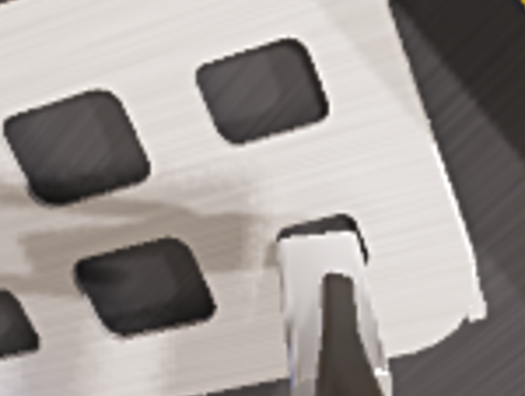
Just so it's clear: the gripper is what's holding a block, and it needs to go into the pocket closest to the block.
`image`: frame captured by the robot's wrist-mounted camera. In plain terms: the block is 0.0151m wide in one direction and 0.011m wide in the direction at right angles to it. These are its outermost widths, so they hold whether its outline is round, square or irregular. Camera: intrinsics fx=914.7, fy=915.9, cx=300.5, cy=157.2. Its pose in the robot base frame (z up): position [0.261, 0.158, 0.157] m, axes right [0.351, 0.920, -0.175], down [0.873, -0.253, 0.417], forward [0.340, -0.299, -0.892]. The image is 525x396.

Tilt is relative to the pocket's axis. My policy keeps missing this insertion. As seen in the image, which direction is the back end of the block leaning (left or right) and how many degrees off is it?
Right, 17 degrees
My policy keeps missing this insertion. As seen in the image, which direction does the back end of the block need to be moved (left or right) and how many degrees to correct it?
Left, 17 degrees
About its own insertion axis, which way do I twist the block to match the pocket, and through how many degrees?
Counterclockwise, through 18 degrees.
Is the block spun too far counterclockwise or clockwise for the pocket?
Clockwise
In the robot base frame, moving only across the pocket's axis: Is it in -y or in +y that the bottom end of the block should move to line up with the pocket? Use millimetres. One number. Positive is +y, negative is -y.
-1
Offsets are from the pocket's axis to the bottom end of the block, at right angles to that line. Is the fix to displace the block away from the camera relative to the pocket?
Yes
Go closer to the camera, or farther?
Farther.
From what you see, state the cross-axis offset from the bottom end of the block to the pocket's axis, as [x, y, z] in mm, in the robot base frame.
[1.7, -0.7, 0.0]
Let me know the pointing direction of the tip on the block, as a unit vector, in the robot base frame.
[-0.23, -0.20, -0.95]
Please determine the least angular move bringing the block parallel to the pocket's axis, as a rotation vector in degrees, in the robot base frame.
[12, -13, 0]
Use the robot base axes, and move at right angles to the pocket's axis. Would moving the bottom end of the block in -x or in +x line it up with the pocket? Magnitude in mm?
+x, 2 mm
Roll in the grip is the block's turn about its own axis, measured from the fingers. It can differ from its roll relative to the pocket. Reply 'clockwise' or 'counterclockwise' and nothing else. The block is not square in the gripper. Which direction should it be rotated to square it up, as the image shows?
clockwise
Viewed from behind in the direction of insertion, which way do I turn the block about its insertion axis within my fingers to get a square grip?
Clockwise
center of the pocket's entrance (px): [322, 247]
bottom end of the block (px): [317, 257]
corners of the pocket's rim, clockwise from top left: [272, 230], [352, 210], [373, 265], [294, 283]
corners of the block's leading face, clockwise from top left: [274, 238], [357, 229], [358, 275], [279, 284]
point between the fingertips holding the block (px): [325, 330]
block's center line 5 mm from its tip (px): [320, 275]
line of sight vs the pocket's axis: 32°
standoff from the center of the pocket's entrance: 7 mm
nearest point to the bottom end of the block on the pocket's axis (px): [317, 265]
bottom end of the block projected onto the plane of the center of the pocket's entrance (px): [323, 239]
